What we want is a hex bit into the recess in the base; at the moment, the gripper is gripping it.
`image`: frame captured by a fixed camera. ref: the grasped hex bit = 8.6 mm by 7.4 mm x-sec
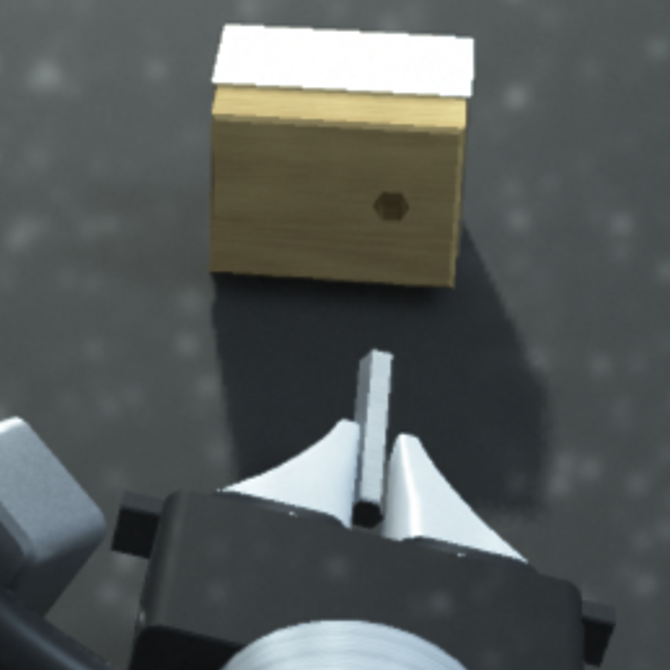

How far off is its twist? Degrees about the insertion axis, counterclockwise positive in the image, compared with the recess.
-11
